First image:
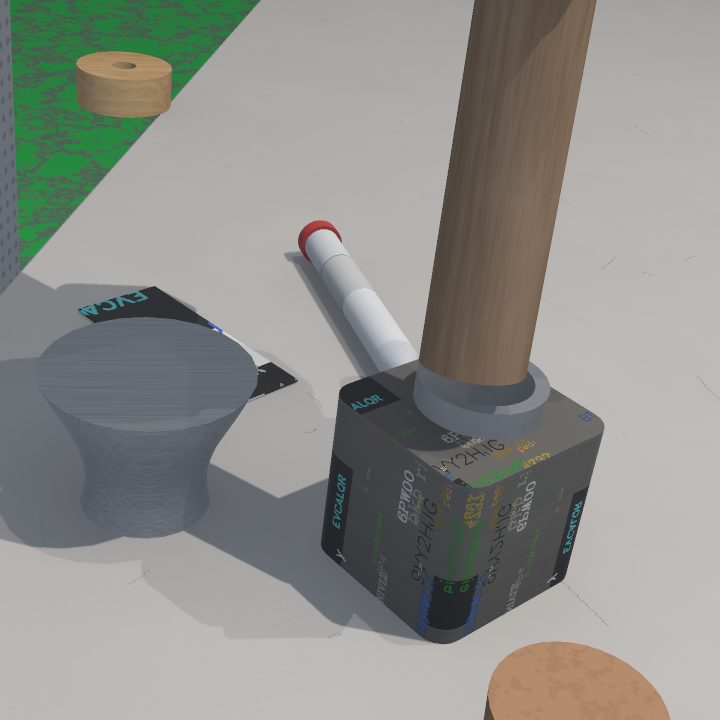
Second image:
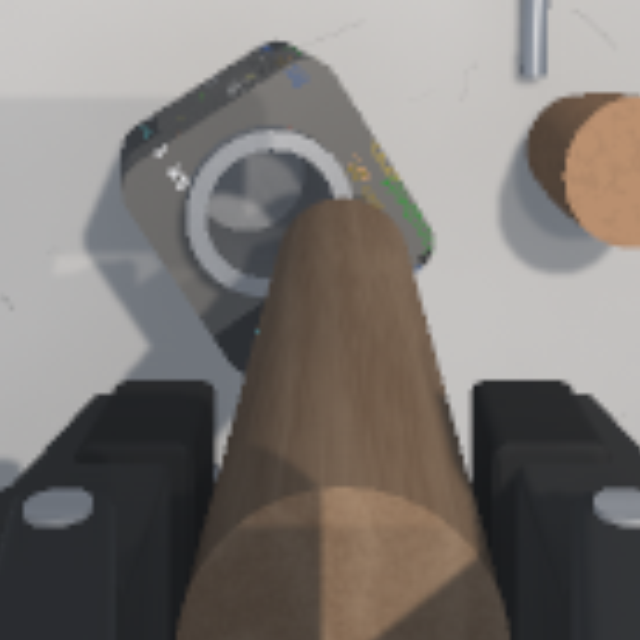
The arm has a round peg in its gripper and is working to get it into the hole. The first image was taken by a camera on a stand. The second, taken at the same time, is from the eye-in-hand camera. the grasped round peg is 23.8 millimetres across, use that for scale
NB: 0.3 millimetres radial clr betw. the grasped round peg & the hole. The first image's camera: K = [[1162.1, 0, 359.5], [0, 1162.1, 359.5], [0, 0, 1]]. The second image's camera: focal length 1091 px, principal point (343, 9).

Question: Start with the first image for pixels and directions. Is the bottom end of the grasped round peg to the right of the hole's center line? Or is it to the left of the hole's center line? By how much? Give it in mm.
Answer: Left, 3.0 mm

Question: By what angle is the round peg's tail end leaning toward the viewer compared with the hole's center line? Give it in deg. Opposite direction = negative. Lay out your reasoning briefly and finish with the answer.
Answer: If it were straight, the round peg would be seen about 60° from end-on
It's seen about 72° from end-on
Its tail end leans 72 - 60 = 12° away from the viewer, so its tip points toward the viewer
Answer: -12

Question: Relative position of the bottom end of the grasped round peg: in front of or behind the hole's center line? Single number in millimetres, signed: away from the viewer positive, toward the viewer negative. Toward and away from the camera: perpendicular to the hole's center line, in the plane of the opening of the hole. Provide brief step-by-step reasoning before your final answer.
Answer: The first image: tip at (472, 366), hole at (483, 377)
The second image: tip at (343, 263), hole at (271, 214)
Let g be the gap along the axis, d the offset away from the first image's camera, and s the offset to the right in the first image
s ≈ -3.0 mm
In the first image it looks 2.0 mm out along the axis: 0.87 g + 0.5 d = 2.0
In the second image it looks 14.1 mm out along the axis: 0.27 g - 0.71 d - 0.65 s = 14.1
Solving: g = 10.0 mm, d = -13.3 mm
Answer: -13.3
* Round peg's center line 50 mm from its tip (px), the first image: (511, 138)
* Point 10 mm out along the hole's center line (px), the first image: (490, 340)
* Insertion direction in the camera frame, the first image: [-0.11, 0.86, 0.50]
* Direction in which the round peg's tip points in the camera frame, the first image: [-0.13, 0.94, 0.32]
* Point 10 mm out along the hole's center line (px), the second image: (278, 227)
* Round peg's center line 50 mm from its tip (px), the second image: (343, 350)
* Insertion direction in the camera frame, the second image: [-0.20, -0.05, 0.98]
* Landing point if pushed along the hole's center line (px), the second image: (332, 248)
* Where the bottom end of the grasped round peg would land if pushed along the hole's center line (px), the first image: (465, 404)
